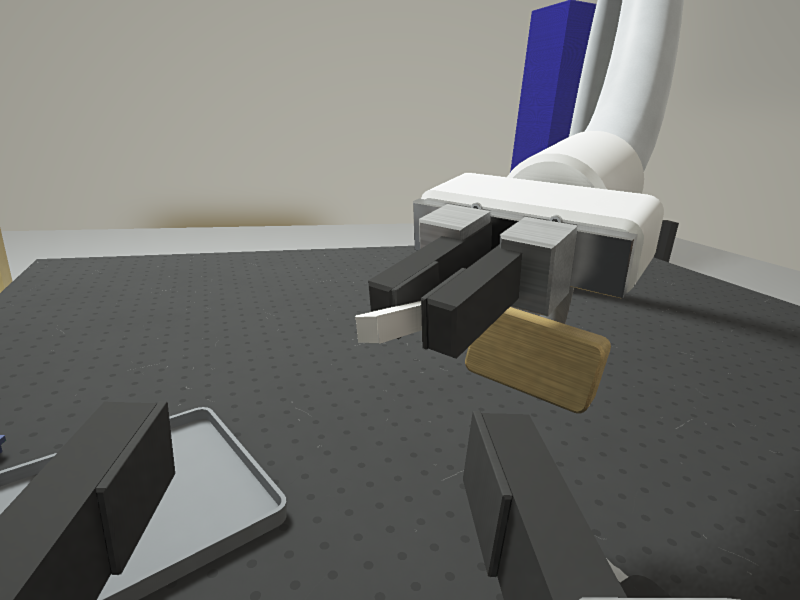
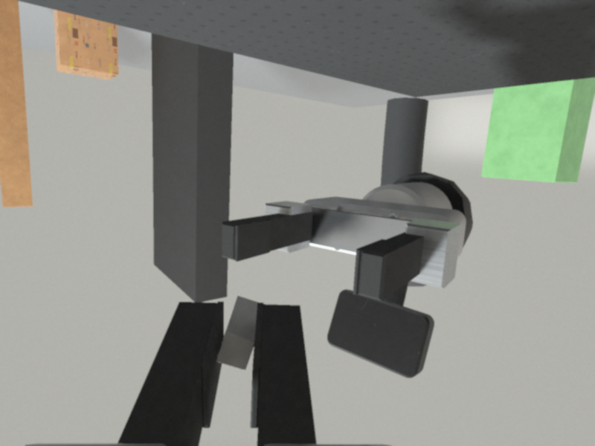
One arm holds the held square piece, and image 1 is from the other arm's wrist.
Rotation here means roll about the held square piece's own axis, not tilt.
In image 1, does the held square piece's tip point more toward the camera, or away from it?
toward
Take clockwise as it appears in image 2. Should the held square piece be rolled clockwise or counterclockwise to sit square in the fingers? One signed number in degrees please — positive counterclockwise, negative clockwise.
16
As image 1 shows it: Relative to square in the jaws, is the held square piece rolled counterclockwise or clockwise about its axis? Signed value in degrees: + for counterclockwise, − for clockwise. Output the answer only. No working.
16
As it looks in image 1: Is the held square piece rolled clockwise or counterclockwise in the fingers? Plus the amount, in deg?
counterclockwise, 16°
